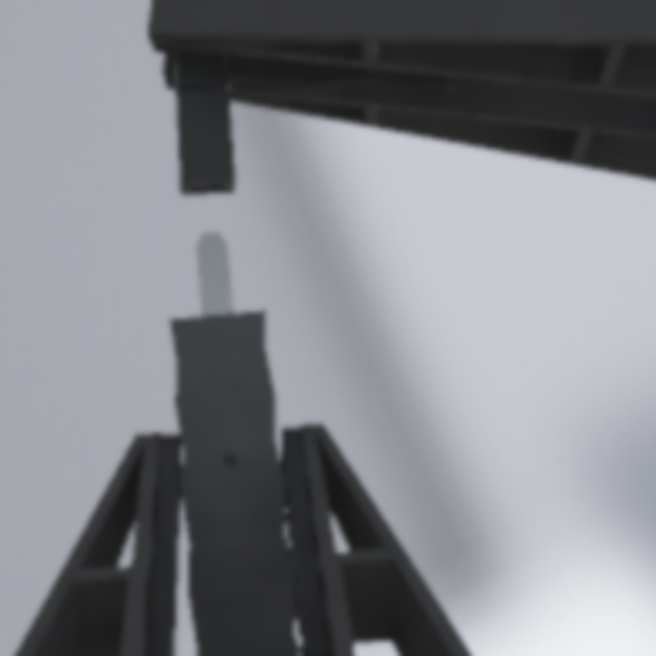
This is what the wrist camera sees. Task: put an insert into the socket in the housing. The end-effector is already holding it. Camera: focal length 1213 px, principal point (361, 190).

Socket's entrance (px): (208, 188)
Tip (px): (210, 233)
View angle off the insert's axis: 65.2°
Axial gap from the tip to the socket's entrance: 6.4 mm
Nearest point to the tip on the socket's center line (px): (210, 233)
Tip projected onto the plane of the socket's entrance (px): (208, 188)
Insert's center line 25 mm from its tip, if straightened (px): (222, 420)
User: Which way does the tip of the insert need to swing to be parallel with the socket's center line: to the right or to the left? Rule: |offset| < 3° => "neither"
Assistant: neither
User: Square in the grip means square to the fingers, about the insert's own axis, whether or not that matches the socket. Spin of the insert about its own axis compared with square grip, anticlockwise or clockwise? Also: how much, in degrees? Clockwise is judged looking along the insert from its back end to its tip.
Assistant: Unclear from this view: probably between 12.0° clockwise and 38.0° anticlockwise. I'd look again from closer, or from another side.
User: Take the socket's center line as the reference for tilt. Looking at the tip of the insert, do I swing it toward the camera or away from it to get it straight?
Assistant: Toward
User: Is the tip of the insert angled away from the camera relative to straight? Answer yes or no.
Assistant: yes
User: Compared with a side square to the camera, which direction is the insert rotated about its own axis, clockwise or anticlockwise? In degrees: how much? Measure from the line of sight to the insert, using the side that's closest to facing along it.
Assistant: Can't tell exactly from this view: somewhere between 38.0° clockwise and 11.0° anticlockwise. A closer look or another angle would help.
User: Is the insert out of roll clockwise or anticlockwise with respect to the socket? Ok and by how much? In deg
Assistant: Can't tell exactly from this view: somewhere between 26.0° clockwise and 23.0° anticlockwise. A closer look or another angle would help.
